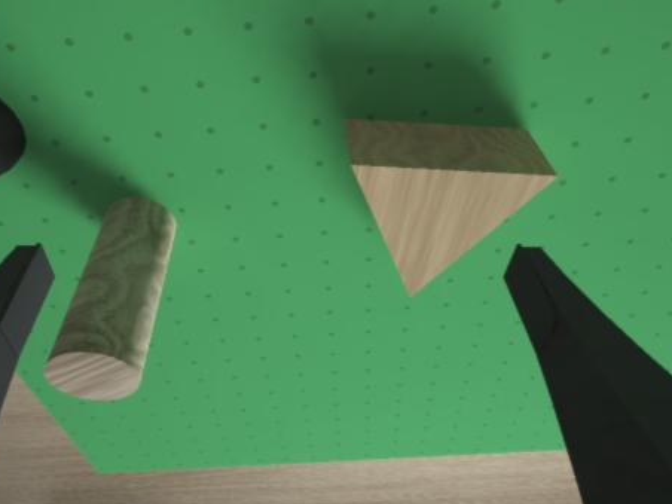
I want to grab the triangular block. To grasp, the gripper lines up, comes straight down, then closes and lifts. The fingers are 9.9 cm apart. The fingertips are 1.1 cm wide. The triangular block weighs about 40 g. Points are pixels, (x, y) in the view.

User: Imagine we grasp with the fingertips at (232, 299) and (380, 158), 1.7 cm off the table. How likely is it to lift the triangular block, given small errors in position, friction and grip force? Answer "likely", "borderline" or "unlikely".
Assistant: unlikely
